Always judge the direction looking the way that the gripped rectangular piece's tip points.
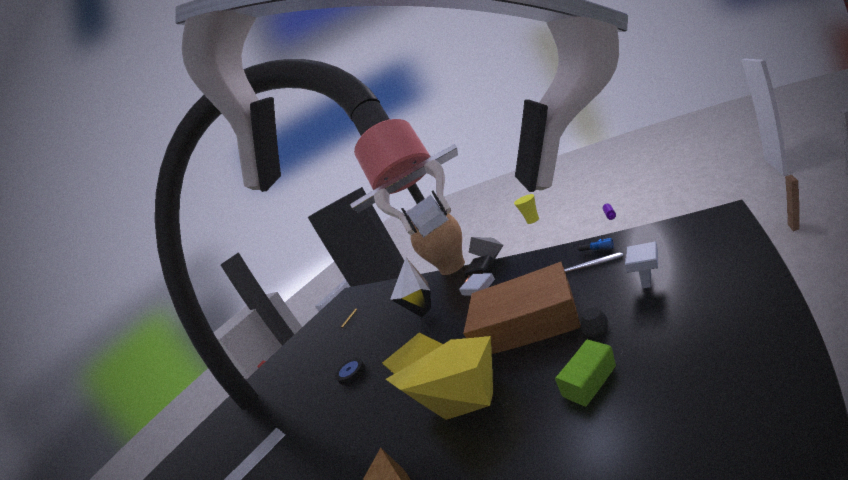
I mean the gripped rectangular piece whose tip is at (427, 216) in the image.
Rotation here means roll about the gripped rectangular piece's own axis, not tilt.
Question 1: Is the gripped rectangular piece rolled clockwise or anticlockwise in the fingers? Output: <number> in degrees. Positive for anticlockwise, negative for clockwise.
-6

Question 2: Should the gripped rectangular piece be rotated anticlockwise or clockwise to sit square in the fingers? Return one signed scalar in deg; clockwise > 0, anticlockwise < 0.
-6
